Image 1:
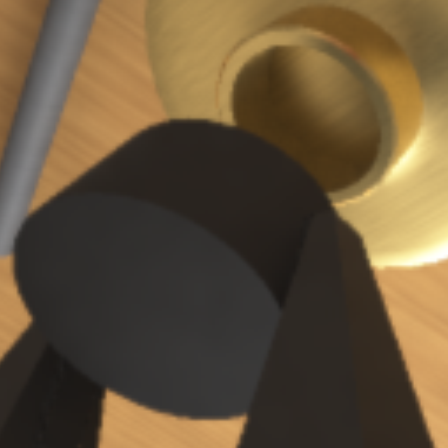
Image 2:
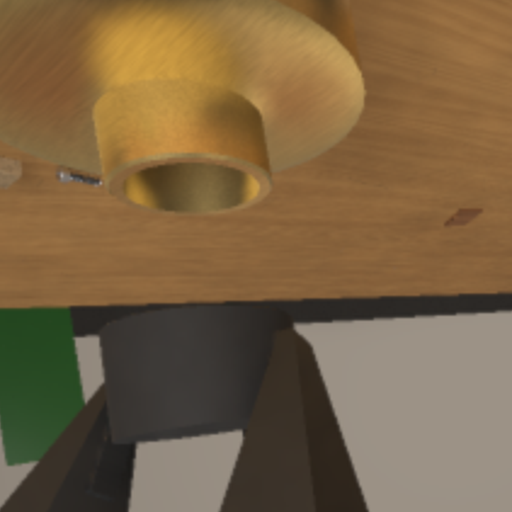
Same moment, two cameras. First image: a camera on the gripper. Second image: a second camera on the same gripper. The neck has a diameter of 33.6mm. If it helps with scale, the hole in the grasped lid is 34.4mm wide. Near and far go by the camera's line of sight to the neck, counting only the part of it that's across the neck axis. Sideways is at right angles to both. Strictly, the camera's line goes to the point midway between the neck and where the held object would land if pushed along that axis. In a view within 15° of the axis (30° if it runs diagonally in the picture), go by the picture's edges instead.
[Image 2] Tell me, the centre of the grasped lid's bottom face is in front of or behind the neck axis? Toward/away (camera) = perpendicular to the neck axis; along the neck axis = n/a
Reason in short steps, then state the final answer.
Image 2: leading end at [201, 327], neck at [193, 190]
Image 1: leading end at [231, 232], neck at [305, 122]
Let g be the gap along the axis, d the offset away from image 2's camera, and s the offset to the right in image 2
s ≈ -2.9 mm
In image 2 it looks 27.1 mm out along the axis: 0.93 g + 0.37 d = 27.1
In image 1 it looks 19.3 mm out along the axis: 0.55 g - 0.72 d + 0.42 s = 19.3
Solving: g = 31.0 mm, d = -4.8 mm
Final answer: in front
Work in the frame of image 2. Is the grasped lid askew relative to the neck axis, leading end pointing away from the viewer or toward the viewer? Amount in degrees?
away, 3°
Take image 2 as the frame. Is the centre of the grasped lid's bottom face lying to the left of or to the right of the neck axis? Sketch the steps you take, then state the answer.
Leading end at [201, 327], neck at [193, 190]
Gap along the axis ≈ 31.1 mm
Pushed straight on, it lands at [177, 181]
Its miss has a component of 14.7 px to the left
Scale that way ≈ 5.1 px/mm
Offset = 14.7 / 5.1 = 2.9 mm
Final answer: left
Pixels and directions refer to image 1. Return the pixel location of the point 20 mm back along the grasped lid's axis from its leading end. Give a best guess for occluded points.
[158, 312]
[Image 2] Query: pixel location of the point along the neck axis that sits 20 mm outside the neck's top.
[208, 280]
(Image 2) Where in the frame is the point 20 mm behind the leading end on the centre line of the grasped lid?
[214, 422]
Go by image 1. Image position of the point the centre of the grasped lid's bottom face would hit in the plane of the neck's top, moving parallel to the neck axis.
[315, 152]
